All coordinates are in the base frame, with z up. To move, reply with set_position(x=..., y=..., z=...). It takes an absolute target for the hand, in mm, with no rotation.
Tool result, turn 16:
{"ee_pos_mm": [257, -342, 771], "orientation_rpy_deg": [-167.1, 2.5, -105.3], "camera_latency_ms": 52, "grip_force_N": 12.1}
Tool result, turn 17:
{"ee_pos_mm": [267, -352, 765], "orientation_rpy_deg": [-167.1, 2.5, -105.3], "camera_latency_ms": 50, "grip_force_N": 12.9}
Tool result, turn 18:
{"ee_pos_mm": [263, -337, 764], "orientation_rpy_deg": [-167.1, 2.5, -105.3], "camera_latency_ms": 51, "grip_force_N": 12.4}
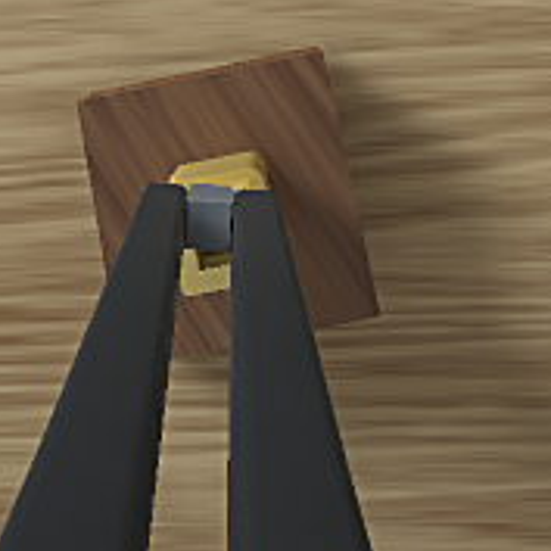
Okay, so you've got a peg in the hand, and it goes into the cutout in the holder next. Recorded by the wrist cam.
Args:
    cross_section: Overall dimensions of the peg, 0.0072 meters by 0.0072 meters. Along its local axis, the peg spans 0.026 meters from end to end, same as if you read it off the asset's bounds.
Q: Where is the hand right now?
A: [263, -337, 764]
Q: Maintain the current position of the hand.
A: set_position(x=263, y=-337, z=764)
